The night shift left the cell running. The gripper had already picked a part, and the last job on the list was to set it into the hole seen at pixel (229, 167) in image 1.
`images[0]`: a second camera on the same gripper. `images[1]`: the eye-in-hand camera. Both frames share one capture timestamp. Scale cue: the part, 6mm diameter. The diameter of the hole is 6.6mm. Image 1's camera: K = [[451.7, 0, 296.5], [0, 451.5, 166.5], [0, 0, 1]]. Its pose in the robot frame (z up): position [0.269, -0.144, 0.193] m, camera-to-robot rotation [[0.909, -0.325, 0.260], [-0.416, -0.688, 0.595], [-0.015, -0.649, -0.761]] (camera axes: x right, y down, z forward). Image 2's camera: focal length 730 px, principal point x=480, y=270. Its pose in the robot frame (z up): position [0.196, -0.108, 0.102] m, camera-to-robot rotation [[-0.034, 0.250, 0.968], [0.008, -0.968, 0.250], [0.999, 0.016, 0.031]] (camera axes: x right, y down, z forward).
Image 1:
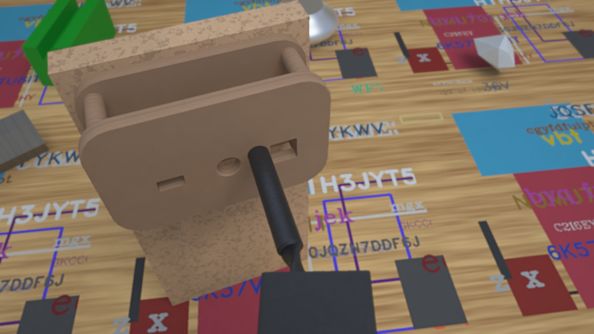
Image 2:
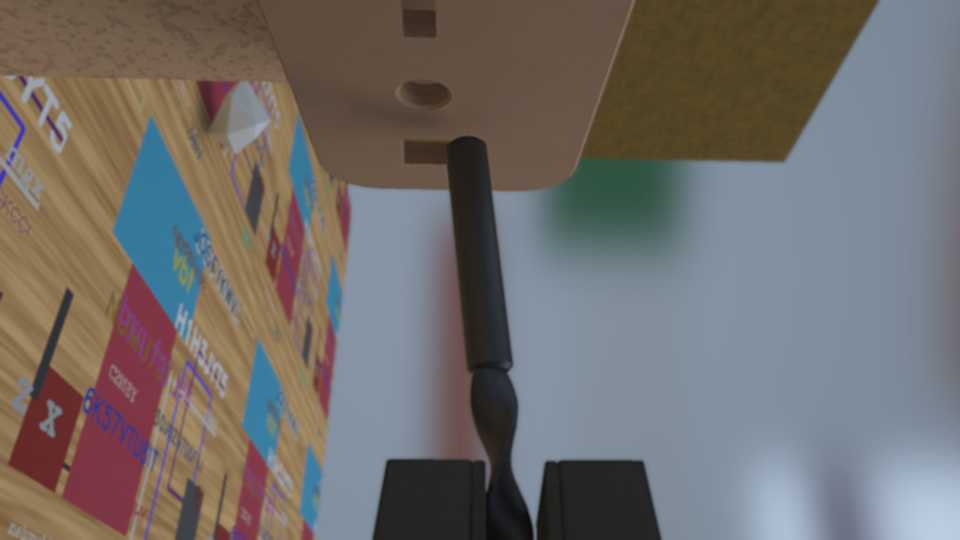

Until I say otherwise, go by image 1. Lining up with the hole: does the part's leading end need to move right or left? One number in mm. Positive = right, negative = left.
-8.7

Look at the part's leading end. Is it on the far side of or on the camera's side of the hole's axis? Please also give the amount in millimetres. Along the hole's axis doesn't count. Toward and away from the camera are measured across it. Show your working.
Image 1: leading end at x=257, y=152, hole at x=229, y=167
Image 2: leading end at x=465, y=144, hole at x=423, y=95
Let g be the gap along the axis, d the offset away from image 1's camera, and s the offset to the right in image 1
s ≈ 8.7 mm
In image 1 it looks -1.0 mm out along the axis: 0.75 g + 0.66 d - 0.03 s = -1.0
In image 2 it looks 6.2 mm across the axis (right is positive): -0.98 d + 0.2 s = 6.2
Solving: g = 3.0 mm, d = -4.6 mm
Answer: 4.6 mm to the camera's side

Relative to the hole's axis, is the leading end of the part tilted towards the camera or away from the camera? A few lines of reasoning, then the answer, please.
Leading end at x=257, y=152
30 mm back along its center line: x=286, y=238
If it were straight, that would be at x=297, y=243
The difference has a component of 7.6 px towards the camera
At about 2.22 px/mm, that's 7.6 / 2.22 = 3.4 mm
Its rear end leans asin(3.4 / 30) = 7° that way, so its leading end points away from the camera
Answer: Away

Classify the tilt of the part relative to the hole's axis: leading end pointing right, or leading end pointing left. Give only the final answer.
Right
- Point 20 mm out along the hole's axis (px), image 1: x=249, y=223
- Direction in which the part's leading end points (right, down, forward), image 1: [-0.28, -0.66, 0.70]
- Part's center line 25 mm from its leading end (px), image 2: x=483, y=309
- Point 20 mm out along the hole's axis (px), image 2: x=418, y=235
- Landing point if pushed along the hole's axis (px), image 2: x=465, y=126
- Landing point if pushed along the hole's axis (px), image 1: x=254, y=145
